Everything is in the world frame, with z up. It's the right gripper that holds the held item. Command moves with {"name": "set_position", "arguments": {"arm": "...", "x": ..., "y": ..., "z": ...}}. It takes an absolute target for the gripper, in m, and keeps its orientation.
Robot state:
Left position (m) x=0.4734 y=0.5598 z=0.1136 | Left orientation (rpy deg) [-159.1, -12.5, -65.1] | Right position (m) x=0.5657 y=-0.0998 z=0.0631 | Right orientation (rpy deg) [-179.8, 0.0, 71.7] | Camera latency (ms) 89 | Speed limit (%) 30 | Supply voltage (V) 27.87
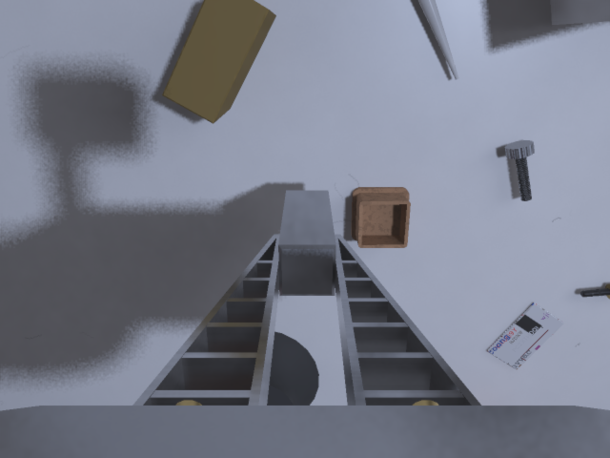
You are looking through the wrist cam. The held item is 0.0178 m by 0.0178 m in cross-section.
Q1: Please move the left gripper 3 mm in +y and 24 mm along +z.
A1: {"name": "set_position", "arguments": {"arm": "left", "x": 0.4734, "y": 0.5628, "z": 0.1376}}
